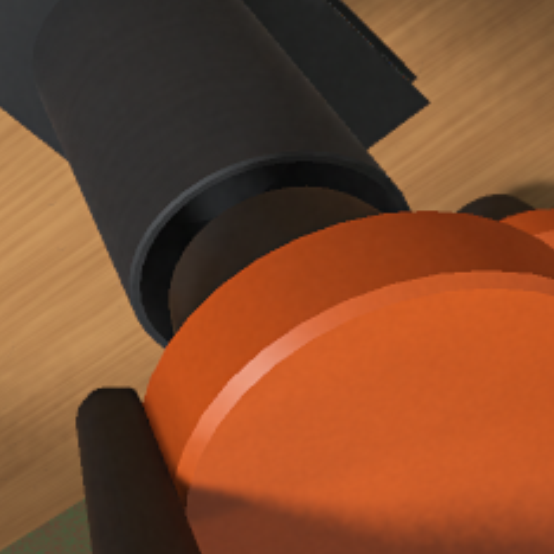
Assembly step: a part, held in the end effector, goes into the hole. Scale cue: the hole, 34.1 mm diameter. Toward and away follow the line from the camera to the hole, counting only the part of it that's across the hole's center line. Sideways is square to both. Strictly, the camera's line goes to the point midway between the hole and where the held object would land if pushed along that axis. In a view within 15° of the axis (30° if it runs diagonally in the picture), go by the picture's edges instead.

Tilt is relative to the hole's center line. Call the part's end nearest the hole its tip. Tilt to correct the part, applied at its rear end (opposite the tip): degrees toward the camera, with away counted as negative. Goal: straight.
-4°

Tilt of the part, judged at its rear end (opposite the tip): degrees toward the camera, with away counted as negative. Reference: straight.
4°

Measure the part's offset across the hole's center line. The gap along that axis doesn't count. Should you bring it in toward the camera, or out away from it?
Out away from it

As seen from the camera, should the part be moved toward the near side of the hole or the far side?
far

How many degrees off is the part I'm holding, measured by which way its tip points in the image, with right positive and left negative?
-3°

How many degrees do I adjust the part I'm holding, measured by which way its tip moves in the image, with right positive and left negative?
3°
